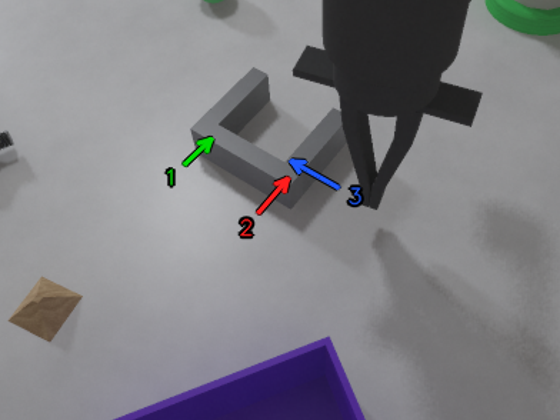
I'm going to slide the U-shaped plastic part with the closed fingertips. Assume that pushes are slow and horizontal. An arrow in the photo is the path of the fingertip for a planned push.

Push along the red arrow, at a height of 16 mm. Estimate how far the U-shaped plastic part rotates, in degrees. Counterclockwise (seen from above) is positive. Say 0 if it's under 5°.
15
